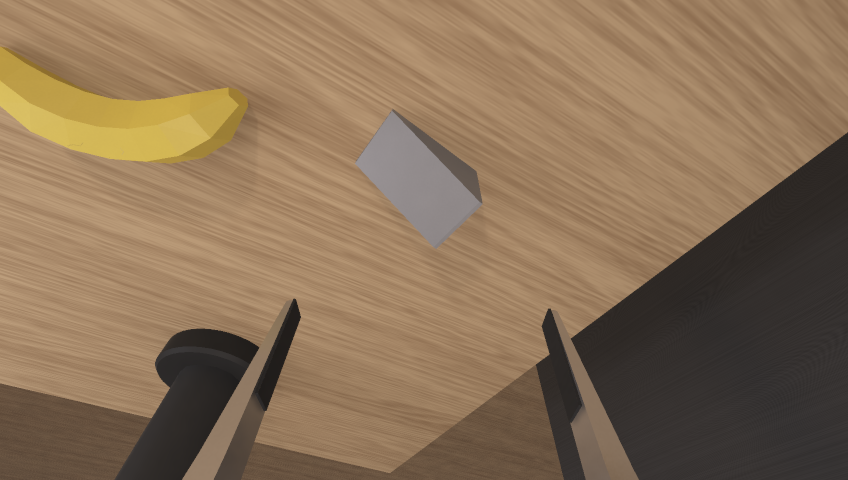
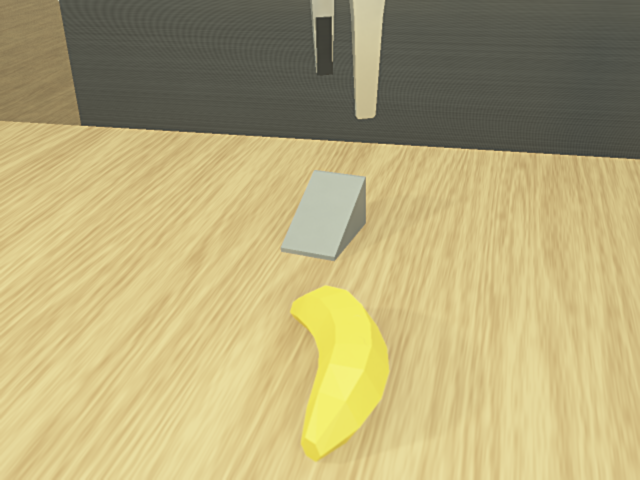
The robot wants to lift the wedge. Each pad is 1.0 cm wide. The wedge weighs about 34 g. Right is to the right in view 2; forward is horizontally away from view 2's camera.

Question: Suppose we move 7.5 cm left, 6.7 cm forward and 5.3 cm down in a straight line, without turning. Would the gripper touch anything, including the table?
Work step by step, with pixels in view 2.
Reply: Path of the gripper's tip: [343, 94] to [235, 143]
Height above the table: 9.1 cm to 3.8 cm
Nothing is in the way.
Answer: No.
